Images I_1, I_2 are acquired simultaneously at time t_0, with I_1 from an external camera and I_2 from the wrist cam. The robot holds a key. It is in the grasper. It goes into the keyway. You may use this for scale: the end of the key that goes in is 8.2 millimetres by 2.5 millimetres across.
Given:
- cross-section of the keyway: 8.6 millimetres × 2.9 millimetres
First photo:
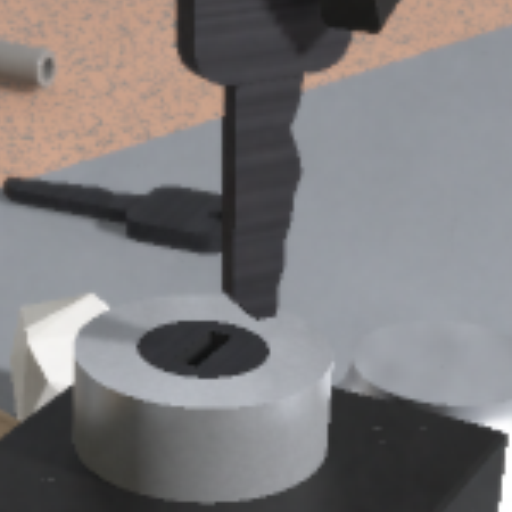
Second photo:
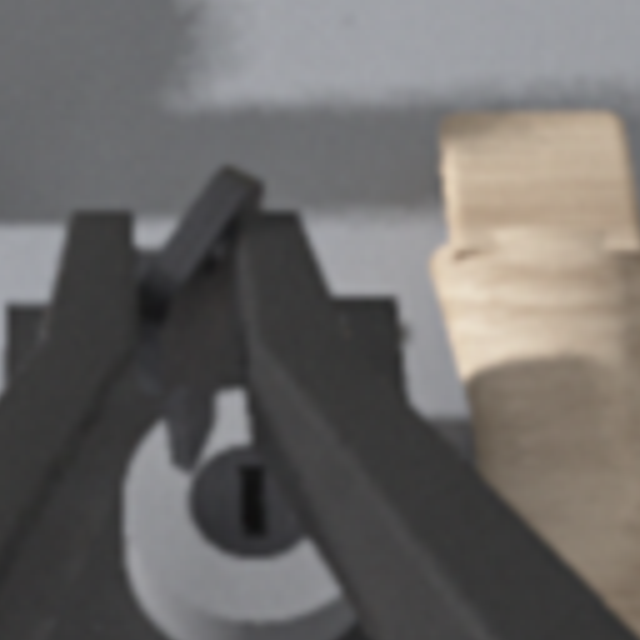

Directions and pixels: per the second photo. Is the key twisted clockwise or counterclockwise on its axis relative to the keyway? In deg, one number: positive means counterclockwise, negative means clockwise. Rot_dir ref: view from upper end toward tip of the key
-32

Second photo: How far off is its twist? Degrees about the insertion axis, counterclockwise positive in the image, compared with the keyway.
-32

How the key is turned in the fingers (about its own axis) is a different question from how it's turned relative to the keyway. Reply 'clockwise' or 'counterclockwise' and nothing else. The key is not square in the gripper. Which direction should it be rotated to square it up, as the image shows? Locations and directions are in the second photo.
counterclockwise

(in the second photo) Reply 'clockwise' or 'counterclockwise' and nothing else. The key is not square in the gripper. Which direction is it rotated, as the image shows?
clockwise

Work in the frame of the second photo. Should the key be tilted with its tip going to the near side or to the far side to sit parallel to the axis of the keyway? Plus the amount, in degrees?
Near side, 1 deg
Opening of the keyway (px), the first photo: [203, 348]
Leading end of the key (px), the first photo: [260, 314]
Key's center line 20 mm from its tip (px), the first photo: [264, 123]
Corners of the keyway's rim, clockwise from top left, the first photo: [172, 360], [209, 331], [233, 337], [196, 367]
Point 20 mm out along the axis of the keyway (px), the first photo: [208, 168]
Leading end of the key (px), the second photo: [185, 461]
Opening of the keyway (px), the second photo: [253, 500]
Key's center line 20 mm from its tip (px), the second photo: [191, 362]
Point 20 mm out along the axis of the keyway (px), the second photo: [257, 402]
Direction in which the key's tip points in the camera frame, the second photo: [0.00, 0.61, 0.79]
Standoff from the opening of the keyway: 6 mm
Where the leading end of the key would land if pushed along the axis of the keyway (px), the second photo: [186, 490]
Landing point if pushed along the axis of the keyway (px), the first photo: [258, 369]

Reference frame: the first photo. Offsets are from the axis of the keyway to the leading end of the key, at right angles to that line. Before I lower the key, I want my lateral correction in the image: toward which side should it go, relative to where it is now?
The left.

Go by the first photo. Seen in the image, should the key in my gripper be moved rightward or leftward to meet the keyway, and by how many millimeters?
Leftward, 6 mm
